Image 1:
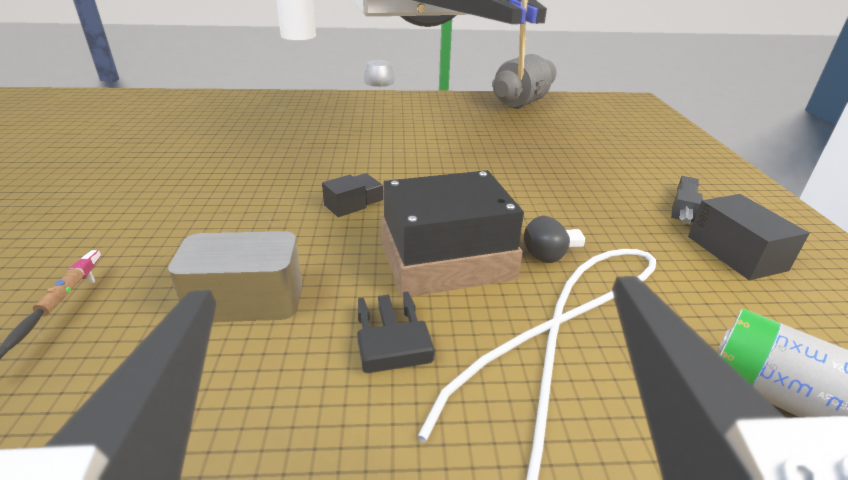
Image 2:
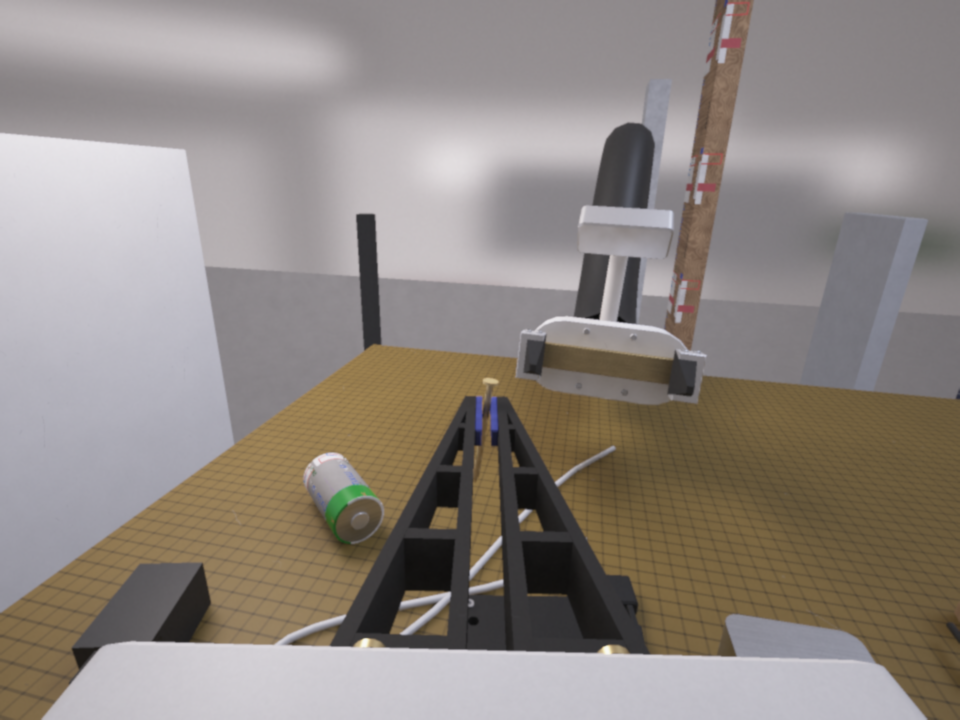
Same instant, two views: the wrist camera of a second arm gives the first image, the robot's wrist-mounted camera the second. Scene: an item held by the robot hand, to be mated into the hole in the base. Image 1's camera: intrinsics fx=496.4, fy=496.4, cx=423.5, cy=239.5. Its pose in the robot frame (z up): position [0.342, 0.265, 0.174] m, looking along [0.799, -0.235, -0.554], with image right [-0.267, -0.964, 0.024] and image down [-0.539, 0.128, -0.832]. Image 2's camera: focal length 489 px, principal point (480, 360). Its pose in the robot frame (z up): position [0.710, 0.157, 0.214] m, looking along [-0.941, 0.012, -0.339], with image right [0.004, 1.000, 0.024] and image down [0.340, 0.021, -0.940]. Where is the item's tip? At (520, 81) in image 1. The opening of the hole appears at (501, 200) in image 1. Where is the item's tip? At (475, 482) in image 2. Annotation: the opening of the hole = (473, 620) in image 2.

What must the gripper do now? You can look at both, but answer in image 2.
Tilt the item's upper end 7° left and 3° towards the camera, pivoting on its leading end. Move the item 3.0 mm towards the camera. Then push it straight in.
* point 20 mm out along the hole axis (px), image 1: (505, 167)
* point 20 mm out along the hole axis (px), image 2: (474, 583)
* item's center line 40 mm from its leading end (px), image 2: (490, 383)
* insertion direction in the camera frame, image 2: [-0.02, 0.94, 0.34]
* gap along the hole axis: 64.7 mm
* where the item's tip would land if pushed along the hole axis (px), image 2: (471, 614)
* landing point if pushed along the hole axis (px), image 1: (504, 203)
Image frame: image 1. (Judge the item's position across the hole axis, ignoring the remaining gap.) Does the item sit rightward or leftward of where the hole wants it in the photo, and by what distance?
Rightward, 1.9 mm
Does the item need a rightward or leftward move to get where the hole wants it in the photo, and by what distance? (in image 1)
Leftward, 1.9 mm
